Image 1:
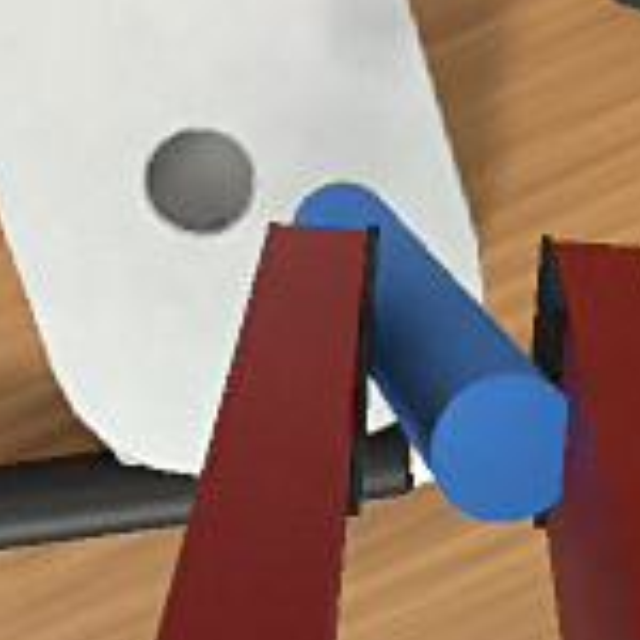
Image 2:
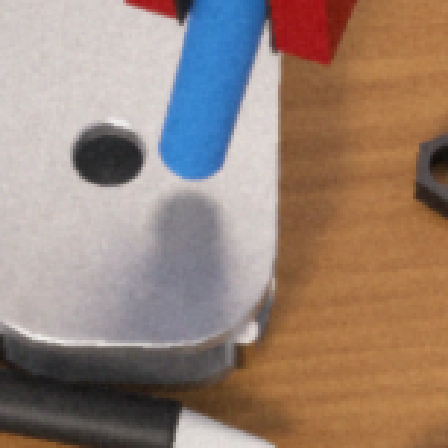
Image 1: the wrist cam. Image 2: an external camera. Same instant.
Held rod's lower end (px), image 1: (342, 233)
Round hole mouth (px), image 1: (199, 182)
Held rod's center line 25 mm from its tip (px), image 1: (382, 285)
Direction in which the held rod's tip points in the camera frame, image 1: [-0.18, -0.24, 0.95]
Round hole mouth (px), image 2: (108, 153)
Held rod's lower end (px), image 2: (192, 149)
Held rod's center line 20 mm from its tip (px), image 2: (208, 89)
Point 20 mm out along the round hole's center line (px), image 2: (105, 95)
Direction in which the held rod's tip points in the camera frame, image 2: [-0.14, 0.38, 0.91]
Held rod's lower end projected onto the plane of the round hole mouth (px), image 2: (192, 191)
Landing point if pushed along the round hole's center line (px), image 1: (337, 201)

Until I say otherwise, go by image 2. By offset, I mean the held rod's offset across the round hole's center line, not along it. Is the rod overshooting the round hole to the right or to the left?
right

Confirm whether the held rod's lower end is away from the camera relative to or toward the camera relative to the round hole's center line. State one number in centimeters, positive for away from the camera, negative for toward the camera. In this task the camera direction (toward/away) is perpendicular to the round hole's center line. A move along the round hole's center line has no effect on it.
-0.8

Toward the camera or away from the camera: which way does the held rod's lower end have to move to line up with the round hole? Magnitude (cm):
0.8 cm away

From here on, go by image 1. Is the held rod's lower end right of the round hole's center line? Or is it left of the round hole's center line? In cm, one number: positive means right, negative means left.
+1.6

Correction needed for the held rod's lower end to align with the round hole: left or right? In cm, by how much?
1.6 cm left
